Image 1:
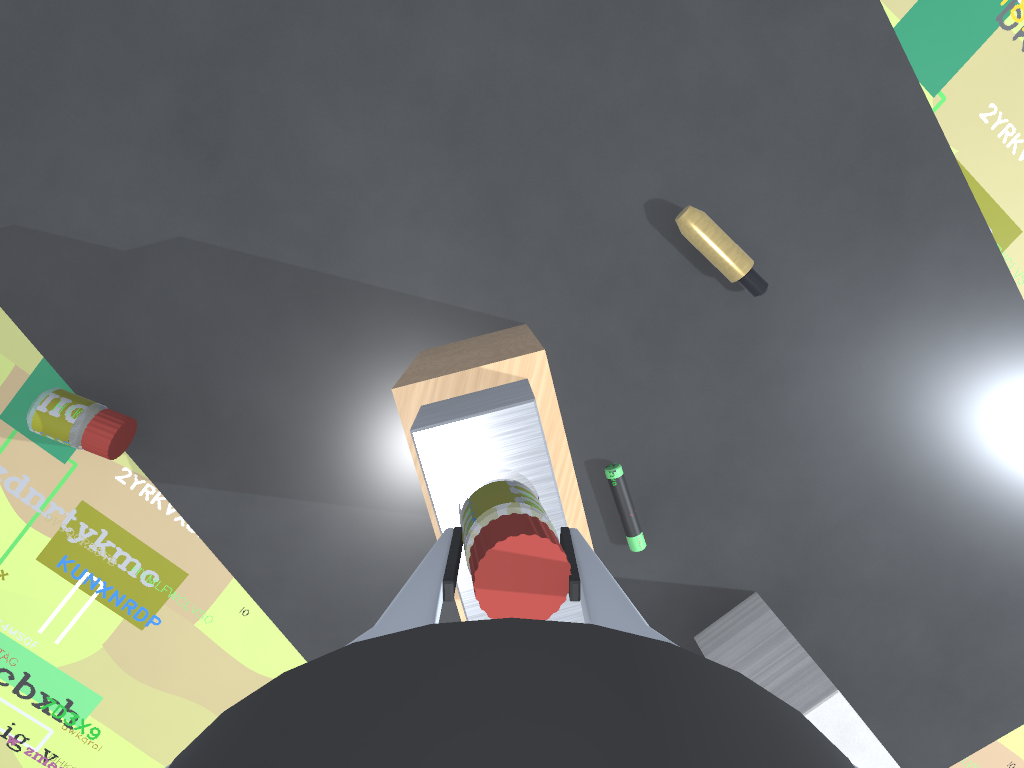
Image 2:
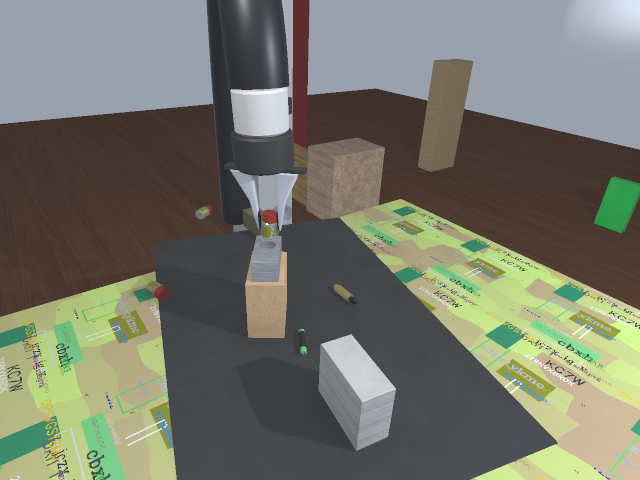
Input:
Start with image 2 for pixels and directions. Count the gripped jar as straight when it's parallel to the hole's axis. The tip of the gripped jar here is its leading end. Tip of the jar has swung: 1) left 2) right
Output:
1
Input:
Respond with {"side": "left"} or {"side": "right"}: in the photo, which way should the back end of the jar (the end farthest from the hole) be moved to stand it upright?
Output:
{"side": "left"}
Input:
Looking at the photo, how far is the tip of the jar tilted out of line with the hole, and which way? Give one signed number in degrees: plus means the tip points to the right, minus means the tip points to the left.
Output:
-6°
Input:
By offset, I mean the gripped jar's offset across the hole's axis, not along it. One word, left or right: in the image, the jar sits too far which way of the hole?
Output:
right
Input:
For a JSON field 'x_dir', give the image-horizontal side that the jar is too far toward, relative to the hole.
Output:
right
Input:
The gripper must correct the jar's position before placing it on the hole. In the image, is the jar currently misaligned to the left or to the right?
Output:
To the right
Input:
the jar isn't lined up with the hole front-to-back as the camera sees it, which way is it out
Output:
back, away from the camera
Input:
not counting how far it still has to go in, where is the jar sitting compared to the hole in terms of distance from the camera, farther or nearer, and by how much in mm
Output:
farther, 2.5 mm
